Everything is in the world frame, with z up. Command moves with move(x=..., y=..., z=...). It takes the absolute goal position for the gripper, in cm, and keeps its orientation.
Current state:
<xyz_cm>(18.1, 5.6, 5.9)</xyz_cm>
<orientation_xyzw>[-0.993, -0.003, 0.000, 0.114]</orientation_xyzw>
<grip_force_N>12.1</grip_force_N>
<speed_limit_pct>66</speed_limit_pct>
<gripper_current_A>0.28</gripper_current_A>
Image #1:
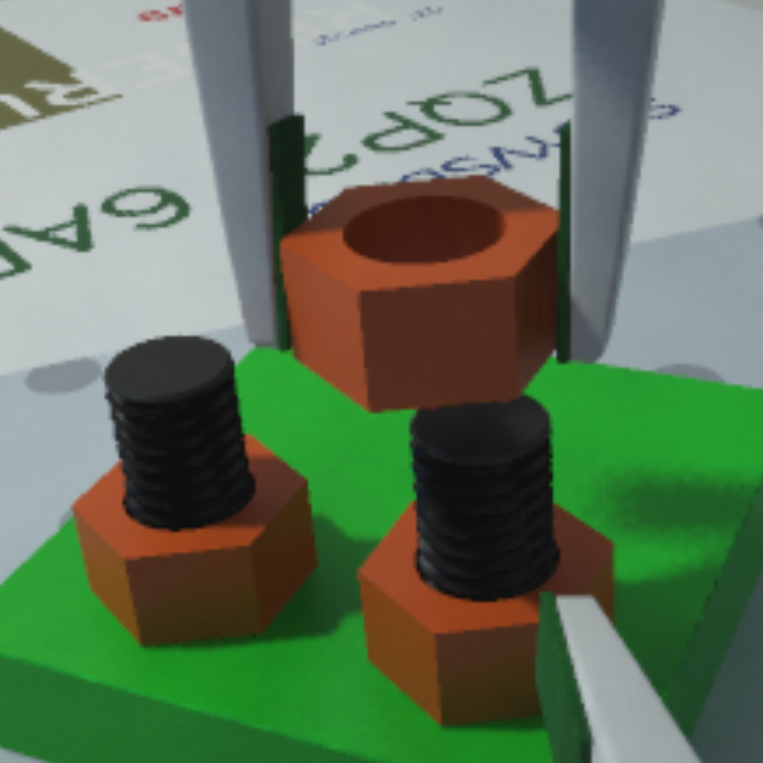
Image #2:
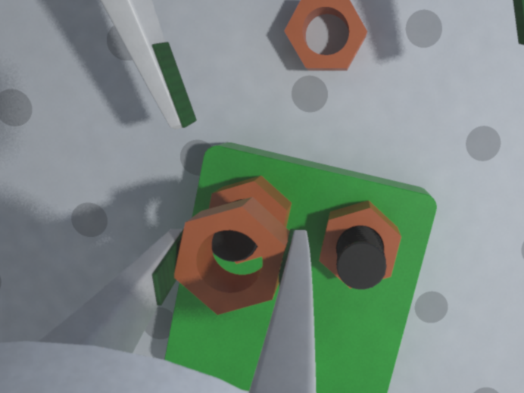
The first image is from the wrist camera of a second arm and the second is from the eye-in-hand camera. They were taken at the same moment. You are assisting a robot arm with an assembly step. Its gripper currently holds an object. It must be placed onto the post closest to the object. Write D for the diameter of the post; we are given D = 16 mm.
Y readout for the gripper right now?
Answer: 5.6
